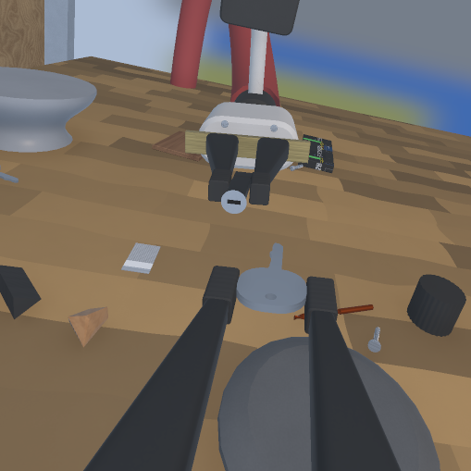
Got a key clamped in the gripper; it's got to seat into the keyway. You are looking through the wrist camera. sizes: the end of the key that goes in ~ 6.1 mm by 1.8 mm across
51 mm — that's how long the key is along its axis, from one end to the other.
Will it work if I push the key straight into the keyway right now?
Not yet. Swing the key's rear end 7° away from the camera, pivoting on its tip. Move the key 24 mm left and 13 mm toward the camera. Then guide it straight in.
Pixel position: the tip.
x=276, y=245
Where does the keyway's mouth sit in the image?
x=233, y=202
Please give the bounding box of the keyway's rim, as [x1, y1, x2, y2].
[226, 199, 240, 204]
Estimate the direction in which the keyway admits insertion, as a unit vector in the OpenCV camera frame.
[0.05, -0.33, 0.94]
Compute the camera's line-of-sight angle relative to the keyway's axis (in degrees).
27°
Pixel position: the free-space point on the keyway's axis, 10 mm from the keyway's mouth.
x=230, y=211
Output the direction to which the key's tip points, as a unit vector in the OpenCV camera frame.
[0.04, -0.21, 0.98]
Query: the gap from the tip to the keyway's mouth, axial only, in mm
7 mm
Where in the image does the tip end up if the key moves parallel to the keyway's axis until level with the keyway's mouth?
x=277, y=237
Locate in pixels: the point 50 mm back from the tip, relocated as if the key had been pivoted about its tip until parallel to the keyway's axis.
x=268, y=323
